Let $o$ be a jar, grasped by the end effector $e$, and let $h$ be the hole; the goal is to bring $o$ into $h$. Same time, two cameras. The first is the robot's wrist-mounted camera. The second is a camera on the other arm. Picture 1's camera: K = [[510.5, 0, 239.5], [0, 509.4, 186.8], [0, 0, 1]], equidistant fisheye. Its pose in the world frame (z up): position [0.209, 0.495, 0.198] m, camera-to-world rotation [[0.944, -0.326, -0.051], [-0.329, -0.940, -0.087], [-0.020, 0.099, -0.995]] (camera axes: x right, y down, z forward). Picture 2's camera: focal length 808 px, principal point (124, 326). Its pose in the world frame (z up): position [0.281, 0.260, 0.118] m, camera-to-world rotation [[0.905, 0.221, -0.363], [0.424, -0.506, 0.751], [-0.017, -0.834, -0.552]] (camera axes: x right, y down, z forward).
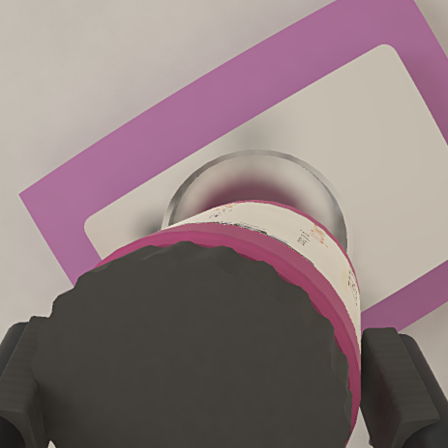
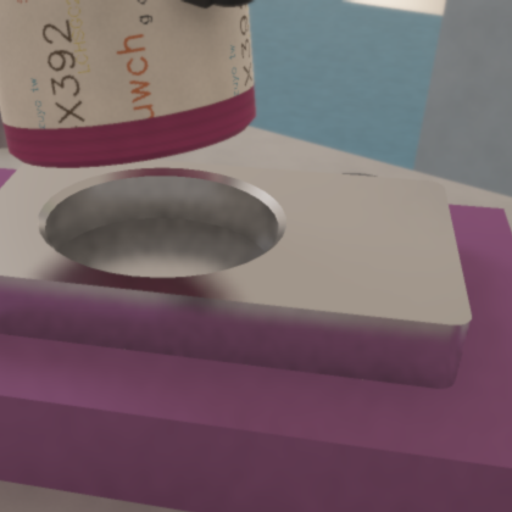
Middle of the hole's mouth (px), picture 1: (256, 247)
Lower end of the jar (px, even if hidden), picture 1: (257, 300)
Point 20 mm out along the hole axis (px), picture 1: (257, 260)
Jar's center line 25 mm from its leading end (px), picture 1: (239, 326)
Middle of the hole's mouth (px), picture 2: (161, 215)
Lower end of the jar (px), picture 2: (132, 136)
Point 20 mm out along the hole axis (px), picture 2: (161, 149)
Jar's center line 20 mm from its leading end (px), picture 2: (121, 57)
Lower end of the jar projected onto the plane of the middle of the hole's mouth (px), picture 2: (133, 228)
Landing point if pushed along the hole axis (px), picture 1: (256, 277)
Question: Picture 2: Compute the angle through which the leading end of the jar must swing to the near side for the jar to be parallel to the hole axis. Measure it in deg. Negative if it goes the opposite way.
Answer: -9
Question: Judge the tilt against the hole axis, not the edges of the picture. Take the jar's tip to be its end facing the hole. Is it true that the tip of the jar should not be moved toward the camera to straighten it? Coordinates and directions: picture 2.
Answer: Yes
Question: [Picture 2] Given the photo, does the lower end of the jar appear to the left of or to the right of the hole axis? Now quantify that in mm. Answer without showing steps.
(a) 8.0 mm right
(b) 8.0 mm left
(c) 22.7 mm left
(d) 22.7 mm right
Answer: b
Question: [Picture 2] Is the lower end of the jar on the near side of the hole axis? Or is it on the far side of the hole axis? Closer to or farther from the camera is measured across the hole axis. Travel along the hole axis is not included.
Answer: Near side
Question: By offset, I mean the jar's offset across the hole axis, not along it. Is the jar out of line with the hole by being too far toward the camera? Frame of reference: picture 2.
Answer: Yes
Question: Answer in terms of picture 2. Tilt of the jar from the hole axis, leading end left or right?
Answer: Right
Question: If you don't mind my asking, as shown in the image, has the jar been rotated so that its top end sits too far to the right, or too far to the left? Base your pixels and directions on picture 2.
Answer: Its top end sits 7° too far to the left.
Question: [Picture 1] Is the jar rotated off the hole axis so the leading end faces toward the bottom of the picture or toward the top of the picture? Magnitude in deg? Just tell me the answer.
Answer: Down, 1°
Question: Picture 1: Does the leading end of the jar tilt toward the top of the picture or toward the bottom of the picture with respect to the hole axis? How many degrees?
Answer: Down, 1°
